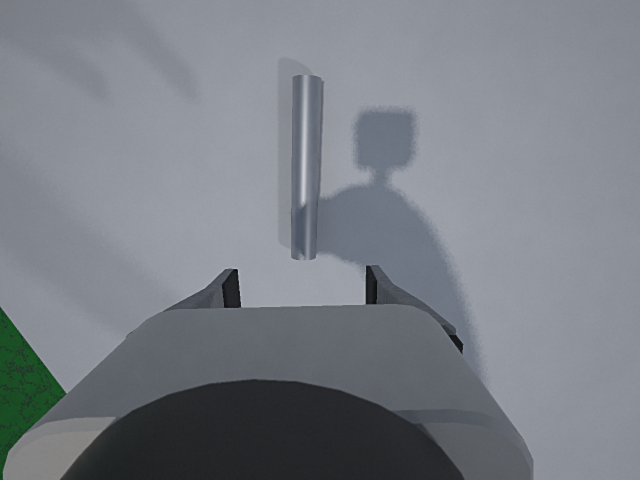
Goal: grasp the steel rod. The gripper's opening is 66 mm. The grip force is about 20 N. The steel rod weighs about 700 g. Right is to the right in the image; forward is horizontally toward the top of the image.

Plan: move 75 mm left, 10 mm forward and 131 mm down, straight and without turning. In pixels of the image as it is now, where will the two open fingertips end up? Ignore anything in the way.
[191, 222] and [263, 220]

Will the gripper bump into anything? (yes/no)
no

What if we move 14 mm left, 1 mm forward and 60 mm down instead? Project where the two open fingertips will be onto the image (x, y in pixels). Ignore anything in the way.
[239, 253] and [332, 251]

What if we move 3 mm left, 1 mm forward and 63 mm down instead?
[257, 252] and [349, 249]

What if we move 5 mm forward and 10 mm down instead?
[243, 274] and [363, 271]

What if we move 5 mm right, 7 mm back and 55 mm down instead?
[267, 266] and [361, 264]

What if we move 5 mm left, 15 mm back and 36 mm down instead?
[246, 288] and [348, 286]

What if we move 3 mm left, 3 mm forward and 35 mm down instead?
[247, 262] and [352, 260]

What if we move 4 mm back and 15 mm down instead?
[246, 285] and [361, 282]

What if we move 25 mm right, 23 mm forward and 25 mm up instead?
[281, 262] and [434, 258]
